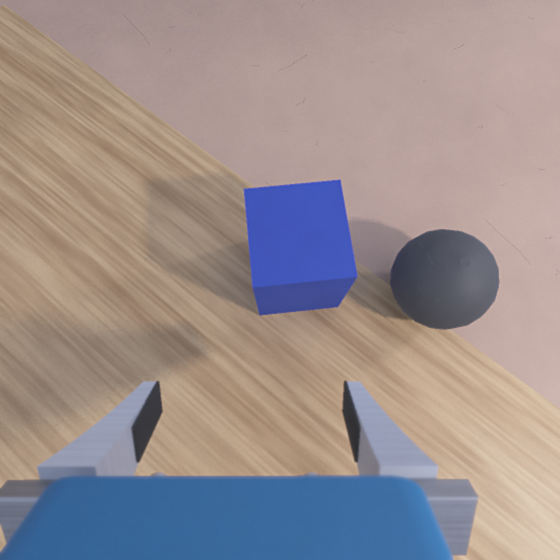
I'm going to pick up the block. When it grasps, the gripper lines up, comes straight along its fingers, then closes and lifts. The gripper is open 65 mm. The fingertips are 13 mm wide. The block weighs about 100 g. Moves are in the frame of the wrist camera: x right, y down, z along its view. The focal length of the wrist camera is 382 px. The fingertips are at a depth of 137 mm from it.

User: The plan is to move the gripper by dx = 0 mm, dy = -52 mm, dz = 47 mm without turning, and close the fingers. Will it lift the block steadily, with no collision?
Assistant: No.

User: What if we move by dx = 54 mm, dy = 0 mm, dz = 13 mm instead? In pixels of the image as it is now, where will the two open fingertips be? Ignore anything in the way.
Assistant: [310, 386] and [476, 386]

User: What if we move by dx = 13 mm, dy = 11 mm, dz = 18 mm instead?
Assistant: [206, 408] and [366, 408]

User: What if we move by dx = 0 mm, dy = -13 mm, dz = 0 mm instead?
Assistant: [161, 359] and [342, 359]

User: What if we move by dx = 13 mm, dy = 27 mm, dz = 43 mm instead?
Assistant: [216, 426] and [354, 426]

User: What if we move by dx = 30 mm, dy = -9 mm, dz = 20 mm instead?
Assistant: [249, 360] and [407, 360]

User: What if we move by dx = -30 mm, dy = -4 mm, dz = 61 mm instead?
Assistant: [140, 353] and [266, 353]

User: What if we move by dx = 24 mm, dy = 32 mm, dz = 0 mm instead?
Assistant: [228, 486] and [409, 486]

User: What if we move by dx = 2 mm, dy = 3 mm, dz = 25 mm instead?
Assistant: [184, 384] and [337, 384]
